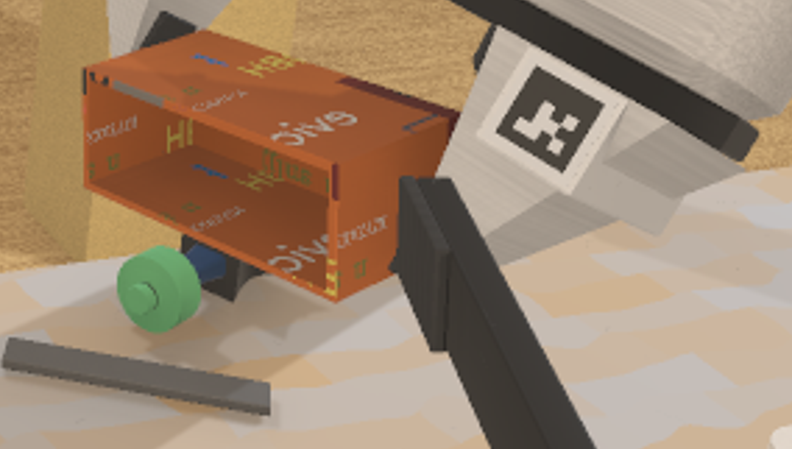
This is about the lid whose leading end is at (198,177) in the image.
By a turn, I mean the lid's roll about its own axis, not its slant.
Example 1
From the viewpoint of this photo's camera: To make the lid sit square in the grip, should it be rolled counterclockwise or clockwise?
Clockwise
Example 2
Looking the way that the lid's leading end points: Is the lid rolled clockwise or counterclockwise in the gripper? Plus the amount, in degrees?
Clockwise, 15 deg
